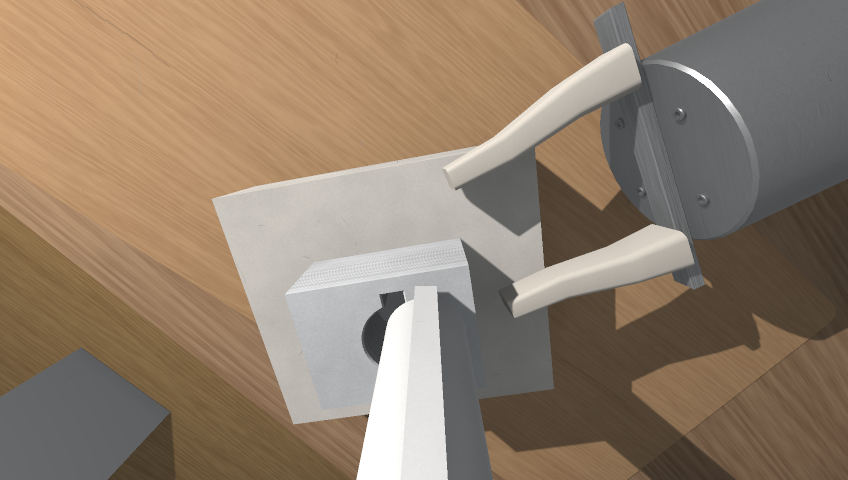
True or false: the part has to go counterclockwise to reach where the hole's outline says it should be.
True.
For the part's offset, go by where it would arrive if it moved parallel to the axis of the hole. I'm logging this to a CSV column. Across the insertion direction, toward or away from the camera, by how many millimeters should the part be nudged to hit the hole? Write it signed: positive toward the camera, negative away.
-5.3
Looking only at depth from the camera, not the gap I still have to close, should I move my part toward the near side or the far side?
Toward the far side.
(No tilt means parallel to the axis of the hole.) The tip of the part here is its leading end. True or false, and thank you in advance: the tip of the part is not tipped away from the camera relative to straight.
True
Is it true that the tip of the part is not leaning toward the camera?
No
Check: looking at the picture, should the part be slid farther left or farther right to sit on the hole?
Farther left
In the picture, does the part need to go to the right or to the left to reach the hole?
It needs to go to the left.
